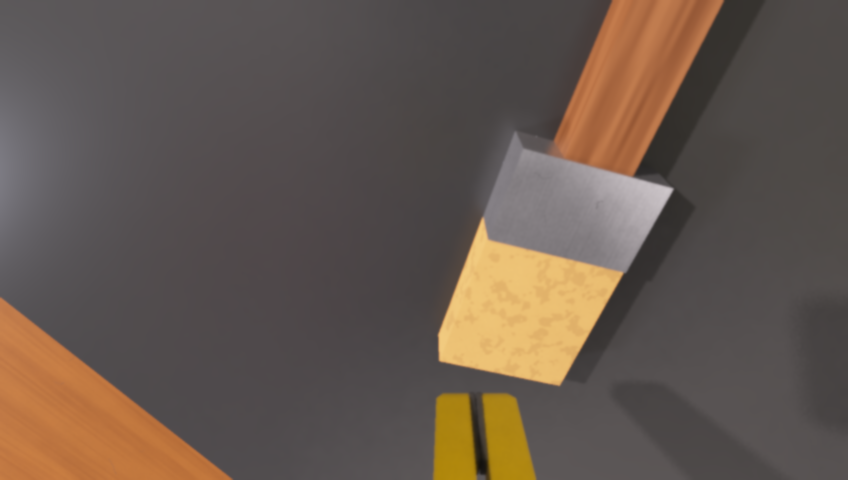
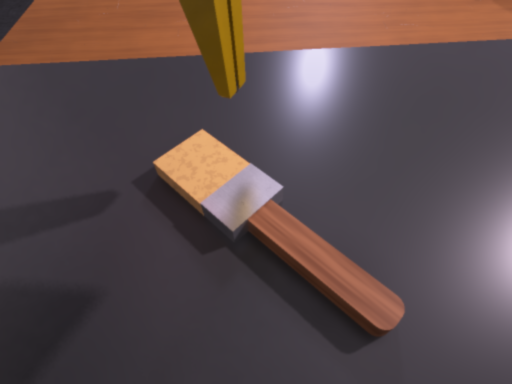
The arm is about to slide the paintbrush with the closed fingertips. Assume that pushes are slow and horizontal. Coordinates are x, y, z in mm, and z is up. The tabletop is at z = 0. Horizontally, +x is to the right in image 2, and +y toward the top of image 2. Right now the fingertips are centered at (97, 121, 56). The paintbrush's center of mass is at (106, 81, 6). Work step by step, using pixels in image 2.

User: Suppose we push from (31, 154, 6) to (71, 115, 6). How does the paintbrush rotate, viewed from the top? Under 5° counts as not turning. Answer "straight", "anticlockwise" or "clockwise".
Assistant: Center of mass: (253, 209)
Path: (146, 124) to (198, 166)
The line of the push goes through the center of mass.
That leaves almost no lever to turn it.
Answer: straight
